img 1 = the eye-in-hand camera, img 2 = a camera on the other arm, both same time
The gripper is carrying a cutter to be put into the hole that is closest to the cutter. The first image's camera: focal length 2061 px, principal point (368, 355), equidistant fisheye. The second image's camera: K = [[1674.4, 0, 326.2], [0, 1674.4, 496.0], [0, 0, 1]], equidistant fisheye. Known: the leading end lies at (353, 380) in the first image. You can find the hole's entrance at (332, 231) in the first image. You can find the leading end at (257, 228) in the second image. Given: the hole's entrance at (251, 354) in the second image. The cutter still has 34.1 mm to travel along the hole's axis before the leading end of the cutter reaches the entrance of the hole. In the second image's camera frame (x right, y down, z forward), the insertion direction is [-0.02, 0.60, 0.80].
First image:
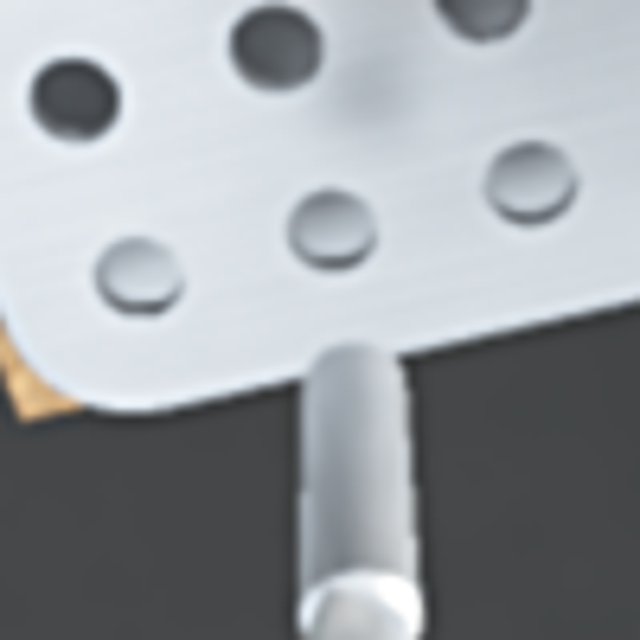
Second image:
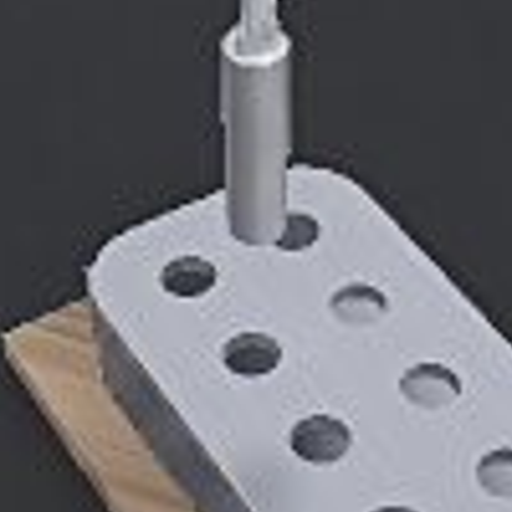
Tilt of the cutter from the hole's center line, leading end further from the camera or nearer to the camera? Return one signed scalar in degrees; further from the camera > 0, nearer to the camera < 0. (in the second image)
1.0

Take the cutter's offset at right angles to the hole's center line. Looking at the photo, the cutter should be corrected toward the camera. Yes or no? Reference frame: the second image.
No

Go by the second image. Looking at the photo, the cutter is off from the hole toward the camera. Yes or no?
Yes

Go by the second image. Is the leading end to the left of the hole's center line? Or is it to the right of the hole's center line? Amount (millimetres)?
Right, 1 mm

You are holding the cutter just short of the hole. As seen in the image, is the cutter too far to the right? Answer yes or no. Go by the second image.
Yes
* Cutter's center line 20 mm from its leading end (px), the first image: (356, 492)
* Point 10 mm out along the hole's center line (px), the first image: (330, 272)
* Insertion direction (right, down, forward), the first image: [0.00, -0.51, 0.86]
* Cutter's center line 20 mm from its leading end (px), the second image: (256, 139)
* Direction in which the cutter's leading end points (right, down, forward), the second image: [-0.02, 0.59, 0.81]
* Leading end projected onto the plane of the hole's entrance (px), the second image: (259, 363)
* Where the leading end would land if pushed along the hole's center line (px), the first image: (355, 225)
